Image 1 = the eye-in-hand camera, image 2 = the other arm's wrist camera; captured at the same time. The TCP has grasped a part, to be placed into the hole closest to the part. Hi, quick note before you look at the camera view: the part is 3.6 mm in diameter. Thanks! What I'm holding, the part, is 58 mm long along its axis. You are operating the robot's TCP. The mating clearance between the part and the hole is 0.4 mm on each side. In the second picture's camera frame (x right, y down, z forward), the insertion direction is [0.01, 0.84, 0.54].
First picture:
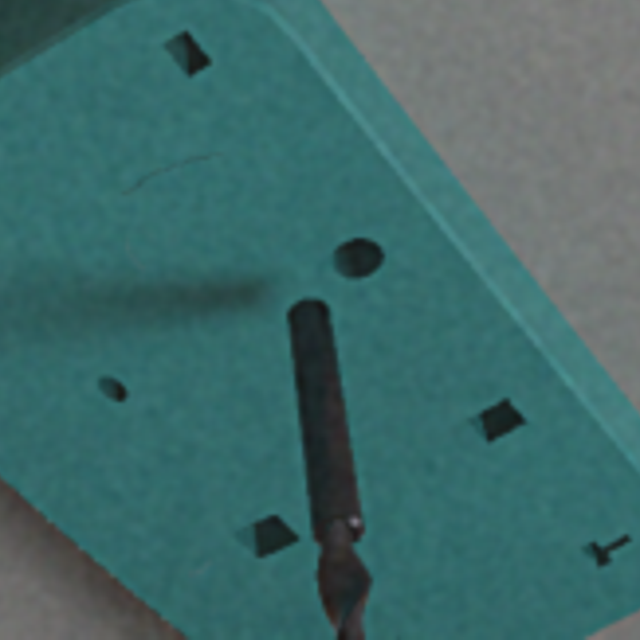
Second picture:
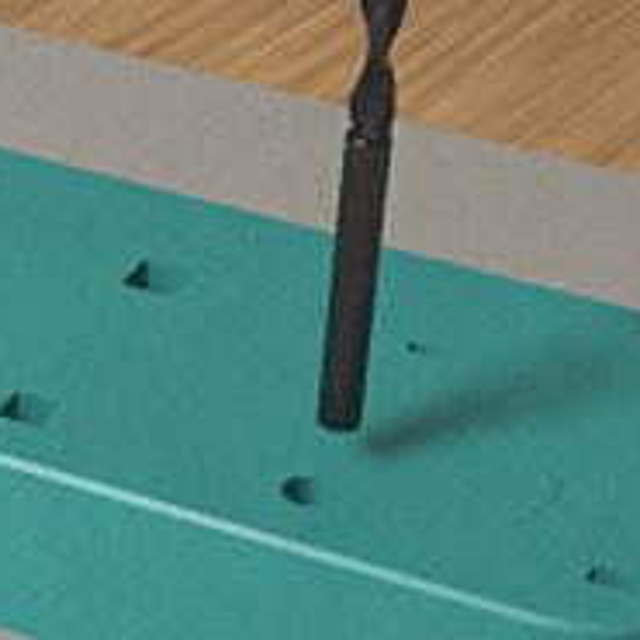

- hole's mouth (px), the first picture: (357, 258)
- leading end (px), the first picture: (308, 312)
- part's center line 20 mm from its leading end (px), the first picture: (331, 478)
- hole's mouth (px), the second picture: (309, 490)
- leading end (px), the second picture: (338, 424)
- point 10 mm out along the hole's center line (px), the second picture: (318, 382)
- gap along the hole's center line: 3.4 mm
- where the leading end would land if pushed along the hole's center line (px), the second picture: (335, 460)
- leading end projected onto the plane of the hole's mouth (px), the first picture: (304, 287)

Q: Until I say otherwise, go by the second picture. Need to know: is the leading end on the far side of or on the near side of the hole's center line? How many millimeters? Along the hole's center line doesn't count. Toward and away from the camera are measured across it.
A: 4.8 mm to the far side

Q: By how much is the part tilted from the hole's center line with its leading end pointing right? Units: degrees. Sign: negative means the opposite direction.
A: -1

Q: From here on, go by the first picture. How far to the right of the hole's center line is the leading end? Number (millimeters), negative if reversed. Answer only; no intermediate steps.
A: -4.8

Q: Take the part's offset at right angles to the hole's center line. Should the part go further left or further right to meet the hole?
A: right
